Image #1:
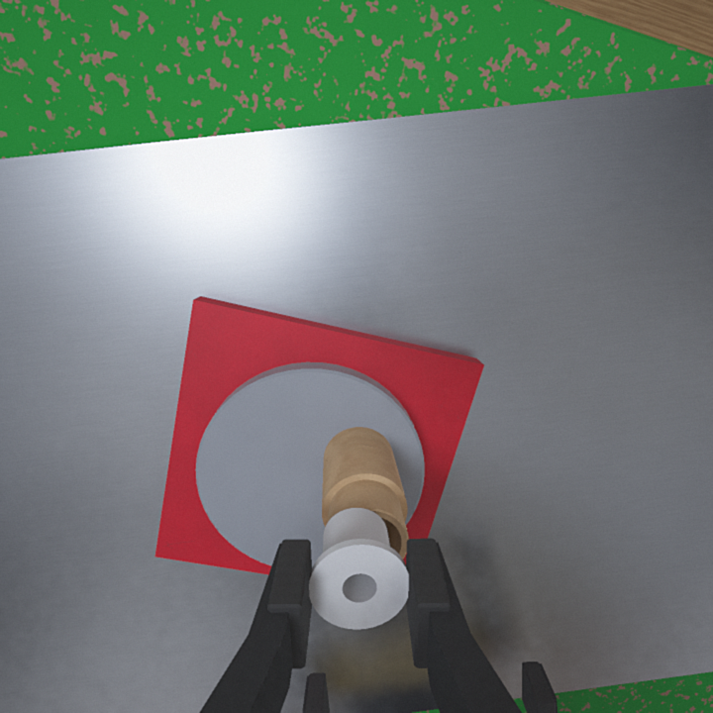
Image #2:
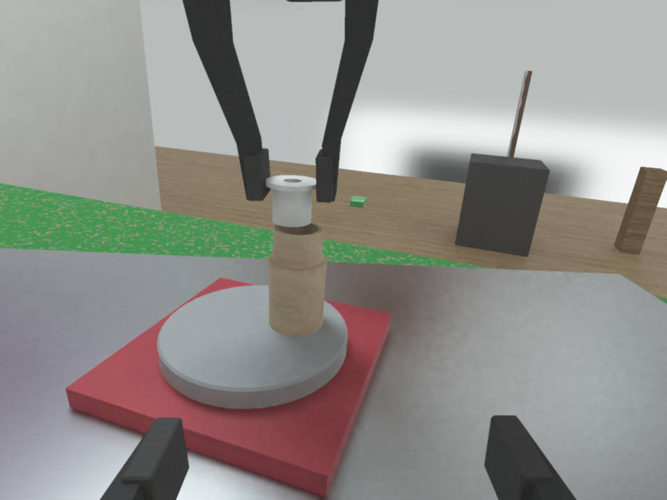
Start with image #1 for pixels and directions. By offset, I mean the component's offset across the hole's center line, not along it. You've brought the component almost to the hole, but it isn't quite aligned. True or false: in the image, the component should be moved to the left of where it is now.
False
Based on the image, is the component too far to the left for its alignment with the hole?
Yes
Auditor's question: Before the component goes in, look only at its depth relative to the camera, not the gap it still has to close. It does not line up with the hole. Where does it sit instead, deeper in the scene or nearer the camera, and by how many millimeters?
Nearer the camera, 4 mm
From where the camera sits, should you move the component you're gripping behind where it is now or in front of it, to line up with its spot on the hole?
Behind
